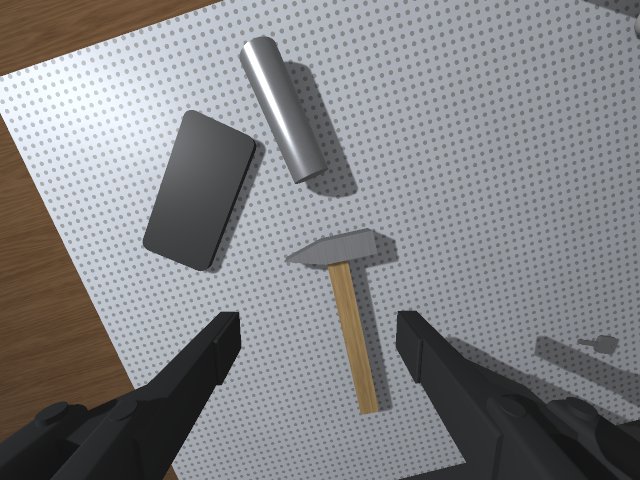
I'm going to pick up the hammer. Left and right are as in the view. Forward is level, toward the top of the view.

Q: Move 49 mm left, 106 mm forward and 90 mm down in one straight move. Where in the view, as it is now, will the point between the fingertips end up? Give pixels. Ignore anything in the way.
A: (253, 136)

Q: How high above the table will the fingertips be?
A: 40 mm

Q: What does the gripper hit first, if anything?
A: Nothing

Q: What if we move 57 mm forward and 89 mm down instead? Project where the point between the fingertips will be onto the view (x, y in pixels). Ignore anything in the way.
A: (318, 201)

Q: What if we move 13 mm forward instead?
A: (318, 300)
